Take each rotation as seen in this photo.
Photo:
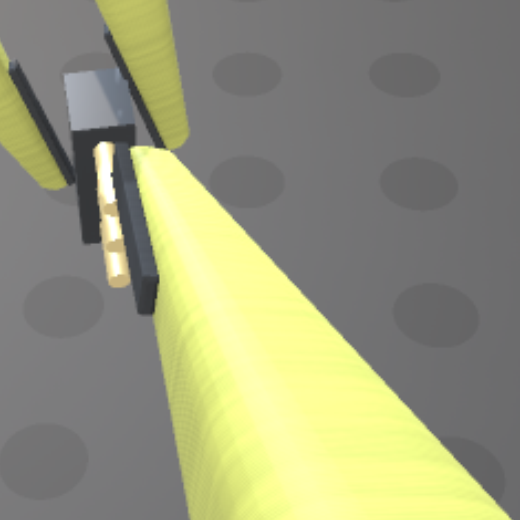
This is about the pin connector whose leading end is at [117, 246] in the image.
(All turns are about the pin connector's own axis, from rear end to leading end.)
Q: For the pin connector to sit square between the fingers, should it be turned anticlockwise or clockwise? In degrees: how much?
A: Anticlockwise, 19°

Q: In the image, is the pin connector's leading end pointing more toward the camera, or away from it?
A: Toward

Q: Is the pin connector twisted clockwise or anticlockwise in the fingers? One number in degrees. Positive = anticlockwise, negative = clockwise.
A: -19
